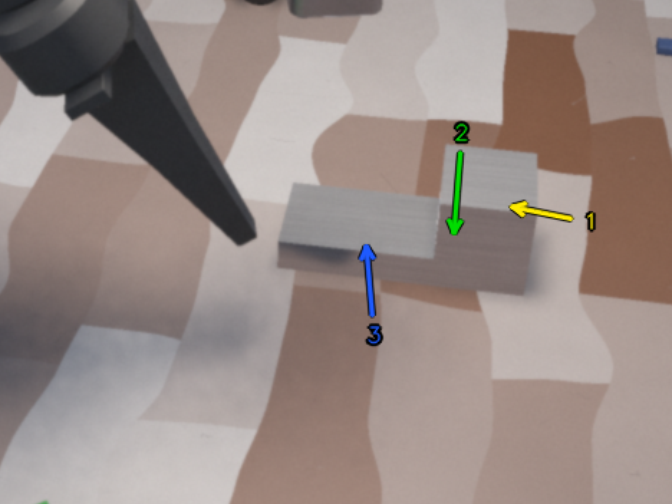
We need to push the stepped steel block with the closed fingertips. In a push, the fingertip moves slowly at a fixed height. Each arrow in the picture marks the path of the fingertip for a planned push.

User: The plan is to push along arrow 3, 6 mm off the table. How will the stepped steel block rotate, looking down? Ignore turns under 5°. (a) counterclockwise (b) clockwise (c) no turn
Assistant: b
